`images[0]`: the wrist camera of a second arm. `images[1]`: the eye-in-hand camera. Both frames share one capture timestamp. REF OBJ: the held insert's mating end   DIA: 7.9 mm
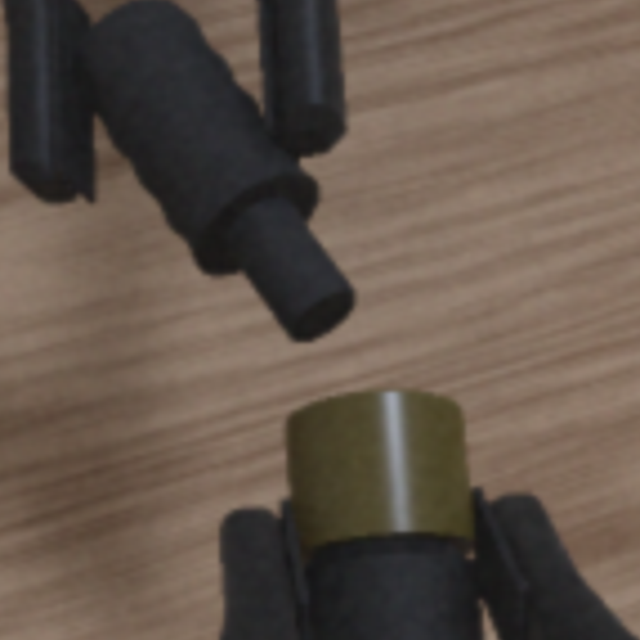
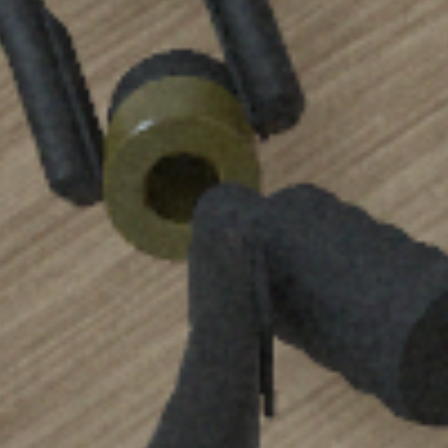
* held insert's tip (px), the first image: (324, 317)
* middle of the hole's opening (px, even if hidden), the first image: (373, 415)
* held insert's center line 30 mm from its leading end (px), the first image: (168, 101)
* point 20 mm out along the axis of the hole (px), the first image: (358, 219)
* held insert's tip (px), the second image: (223, 217)
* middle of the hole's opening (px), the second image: (183, 189)
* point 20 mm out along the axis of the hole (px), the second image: (186, 266)
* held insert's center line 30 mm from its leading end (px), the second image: (402, 321)
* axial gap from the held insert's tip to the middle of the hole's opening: 10 mm
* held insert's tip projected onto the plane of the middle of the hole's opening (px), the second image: (219, 180)
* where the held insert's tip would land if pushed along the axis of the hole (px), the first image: (331, 419)
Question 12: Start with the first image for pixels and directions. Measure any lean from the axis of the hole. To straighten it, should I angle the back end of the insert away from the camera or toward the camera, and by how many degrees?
Toward the camera, 8 degrees
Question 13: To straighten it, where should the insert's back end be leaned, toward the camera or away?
It should be leaned toward the camera.
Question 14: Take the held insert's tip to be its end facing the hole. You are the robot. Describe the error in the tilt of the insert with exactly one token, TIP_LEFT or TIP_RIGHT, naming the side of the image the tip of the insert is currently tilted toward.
TIP_RIGHT
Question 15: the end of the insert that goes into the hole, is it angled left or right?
right
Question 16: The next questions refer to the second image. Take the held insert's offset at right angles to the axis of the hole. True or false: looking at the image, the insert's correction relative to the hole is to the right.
False
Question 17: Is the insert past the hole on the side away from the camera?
No
